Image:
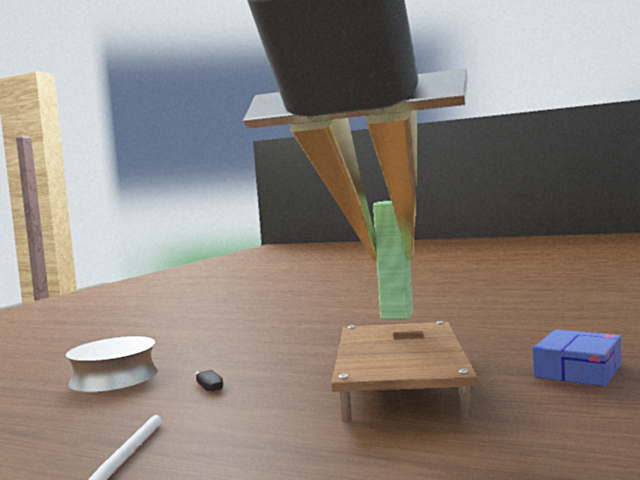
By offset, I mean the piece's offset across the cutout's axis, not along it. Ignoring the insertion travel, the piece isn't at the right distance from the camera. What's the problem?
It's too far from the camera.
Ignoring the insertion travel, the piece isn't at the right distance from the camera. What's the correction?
Bring it closer to the camera.
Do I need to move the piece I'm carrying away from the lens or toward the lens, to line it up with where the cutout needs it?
I need to move it toward the lens.
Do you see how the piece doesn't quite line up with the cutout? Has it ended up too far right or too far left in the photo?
It's ended up too far left.
